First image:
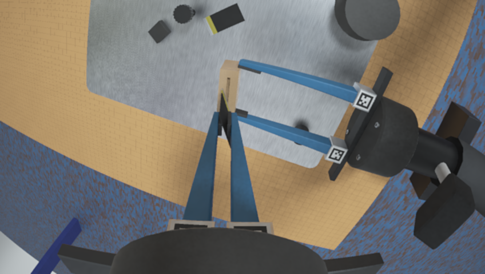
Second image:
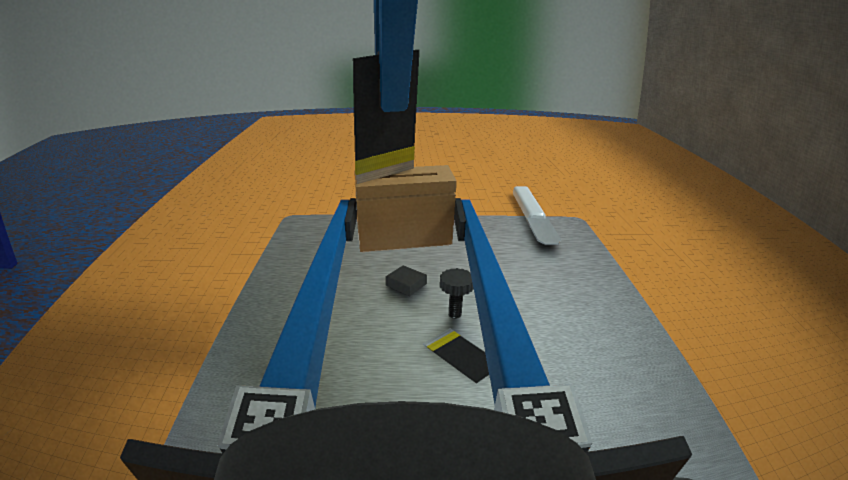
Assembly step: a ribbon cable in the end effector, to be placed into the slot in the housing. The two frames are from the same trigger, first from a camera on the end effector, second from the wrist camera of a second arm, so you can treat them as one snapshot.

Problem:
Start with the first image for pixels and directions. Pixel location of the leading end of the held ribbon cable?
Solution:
[226, 101]
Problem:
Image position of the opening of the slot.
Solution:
[227, 93]
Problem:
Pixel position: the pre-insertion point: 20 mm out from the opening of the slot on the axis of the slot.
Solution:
[223, 103]
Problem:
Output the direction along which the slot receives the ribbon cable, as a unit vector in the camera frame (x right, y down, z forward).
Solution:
[0.08, -0.53, 0.84]
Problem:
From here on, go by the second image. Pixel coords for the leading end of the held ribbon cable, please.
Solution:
[385, 175]
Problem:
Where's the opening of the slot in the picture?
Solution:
[404, 175]
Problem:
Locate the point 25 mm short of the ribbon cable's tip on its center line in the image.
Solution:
[386, 116]
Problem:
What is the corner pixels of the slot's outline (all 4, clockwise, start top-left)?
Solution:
[371, 176], [436, 172], [437, 174], [371, 178]
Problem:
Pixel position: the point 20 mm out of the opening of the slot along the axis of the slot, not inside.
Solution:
[404, 126]
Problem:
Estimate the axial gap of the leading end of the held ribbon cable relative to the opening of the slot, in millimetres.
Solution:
1 mm
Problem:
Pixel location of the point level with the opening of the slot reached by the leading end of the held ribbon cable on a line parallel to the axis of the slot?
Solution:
[385, 176]
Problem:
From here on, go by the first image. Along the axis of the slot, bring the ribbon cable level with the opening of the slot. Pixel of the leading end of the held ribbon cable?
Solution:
[226, 101]
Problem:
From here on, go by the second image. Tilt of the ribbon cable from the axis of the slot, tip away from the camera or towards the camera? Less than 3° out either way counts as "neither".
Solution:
away
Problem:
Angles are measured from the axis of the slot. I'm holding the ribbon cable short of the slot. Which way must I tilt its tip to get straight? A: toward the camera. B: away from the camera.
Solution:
A
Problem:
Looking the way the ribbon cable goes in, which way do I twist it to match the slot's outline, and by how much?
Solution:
Clockwise, 22°
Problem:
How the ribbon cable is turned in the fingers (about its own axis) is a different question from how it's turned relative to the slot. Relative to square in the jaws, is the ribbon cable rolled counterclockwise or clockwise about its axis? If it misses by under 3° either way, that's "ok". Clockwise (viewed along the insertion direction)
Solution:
counterclockwise
